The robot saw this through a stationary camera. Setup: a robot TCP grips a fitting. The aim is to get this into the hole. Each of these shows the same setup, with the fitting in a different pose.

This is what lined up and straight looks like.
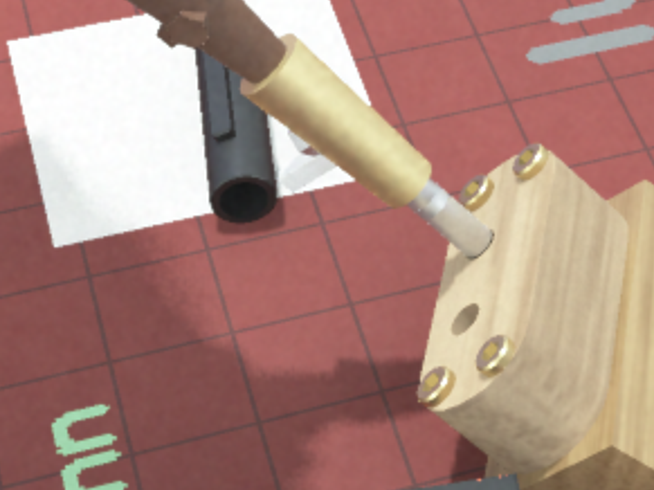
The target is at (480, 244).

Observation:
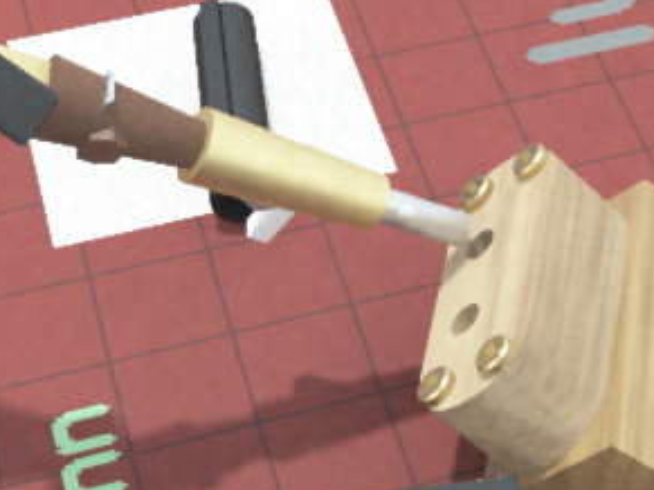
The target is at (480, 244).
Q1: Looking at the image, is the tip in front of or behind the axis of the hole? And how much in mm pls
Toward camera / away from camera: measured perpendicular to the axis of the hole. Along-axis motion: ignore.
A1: 2 mm behind
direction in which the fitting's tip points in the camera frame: [0.80, 0.32, 0.50]

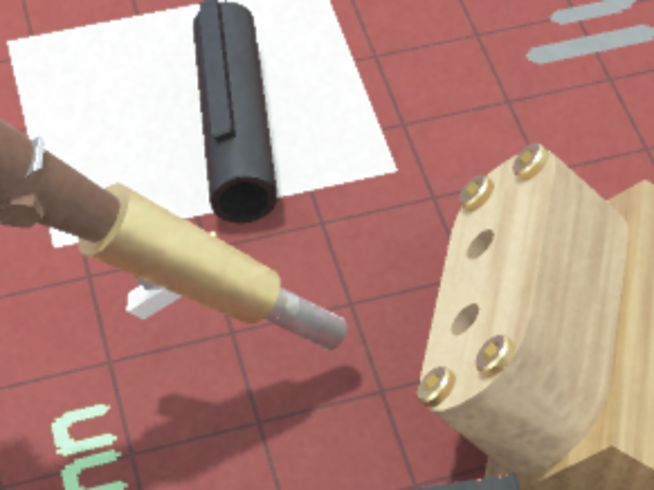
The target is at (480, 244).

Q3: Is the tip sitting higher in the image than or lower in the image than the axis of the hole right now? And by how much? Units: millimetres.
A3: 27 mm lower

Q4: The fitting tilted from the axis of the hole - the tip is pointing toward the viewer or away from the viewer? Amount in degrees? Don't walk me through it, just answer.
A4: 9° away

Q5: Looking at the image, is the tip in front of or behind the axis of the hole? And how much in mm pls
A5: 13 mm behind
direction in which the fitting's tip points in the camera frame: [0.65, 0.46, 0.61]

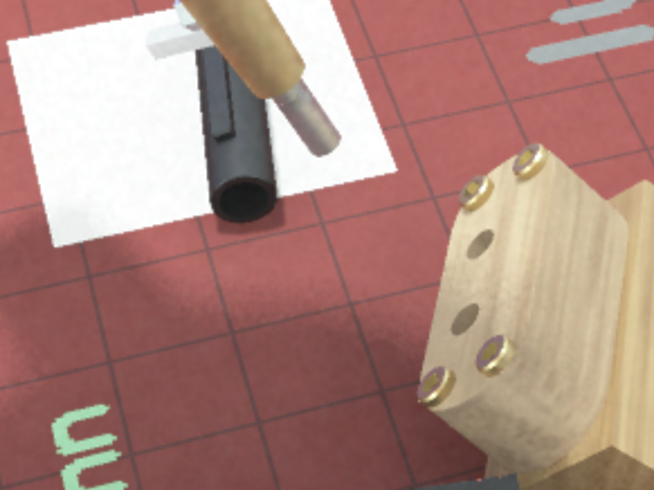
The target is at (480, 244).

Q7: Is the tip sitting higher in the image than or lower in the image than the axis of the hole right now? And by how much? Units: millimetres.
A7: 4 mm lower

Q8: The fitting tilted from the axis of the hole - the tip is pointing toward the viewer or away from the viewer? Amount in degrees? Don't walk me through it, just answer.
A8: 16° away

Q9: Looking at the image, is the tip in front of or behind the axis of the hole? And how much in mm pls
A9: 10 mm behind
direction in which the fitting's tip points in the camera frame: [0.35, 0.68, 0.64]

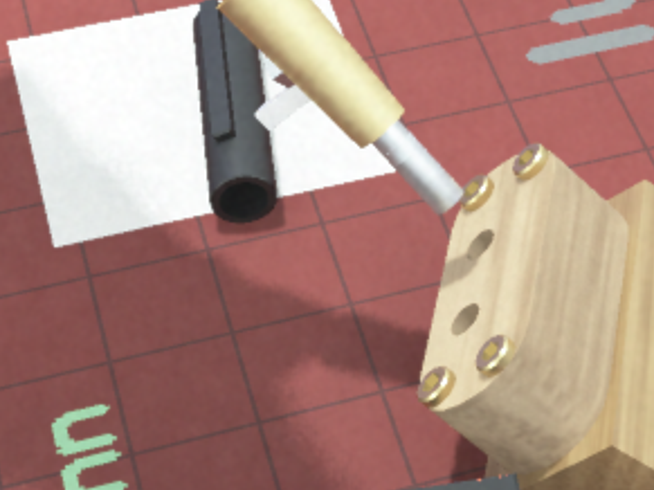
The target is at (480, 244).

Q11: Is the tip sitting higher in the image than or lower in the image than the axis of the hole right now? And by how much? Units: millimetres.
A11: 2 mm higher

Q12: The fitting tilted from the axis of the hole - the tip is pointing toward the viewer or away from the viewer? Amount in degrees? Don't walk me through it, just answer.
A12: 14° toward

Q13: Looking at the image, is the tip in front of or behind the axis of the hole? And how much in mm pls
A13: 3 mm in front
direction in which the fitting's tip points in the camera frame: [0.64, 0.74, 0.20]

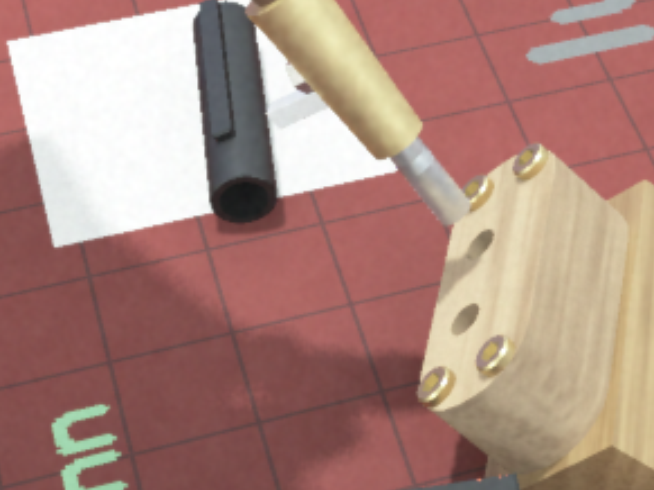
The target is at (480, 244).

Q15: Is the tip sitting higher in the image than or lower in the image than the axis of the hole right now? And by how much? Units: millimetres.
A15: 1 mm higher

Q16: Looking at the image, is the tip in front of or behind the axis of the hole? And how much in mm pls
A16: 2 mm in front
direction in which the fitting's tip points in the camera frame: [0.53, 0.75, 0.40]
